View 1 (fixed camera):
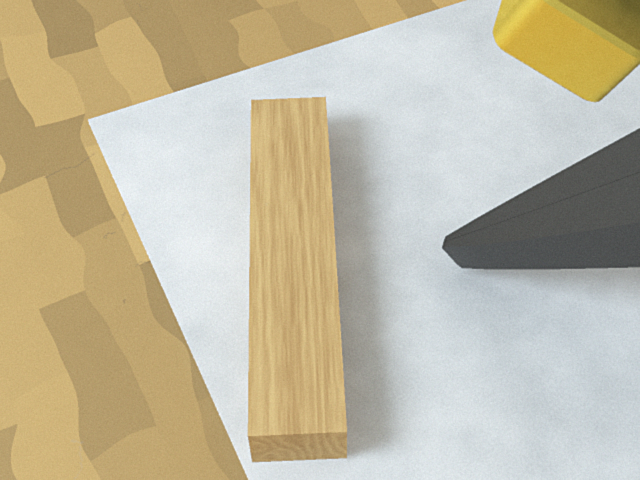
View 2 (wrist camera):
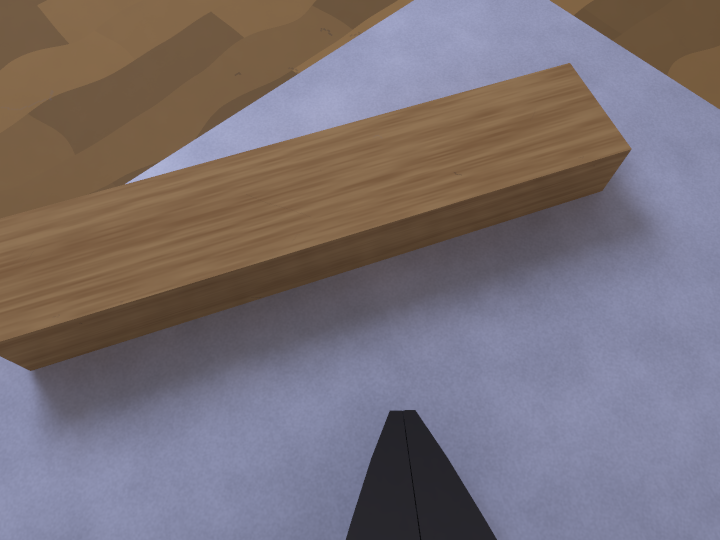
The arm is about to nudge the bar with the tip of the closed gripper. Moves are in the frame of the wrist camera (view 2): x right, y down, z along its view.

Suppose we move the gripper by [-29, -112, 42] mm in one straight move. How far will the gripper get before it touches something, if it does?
About 45 mm
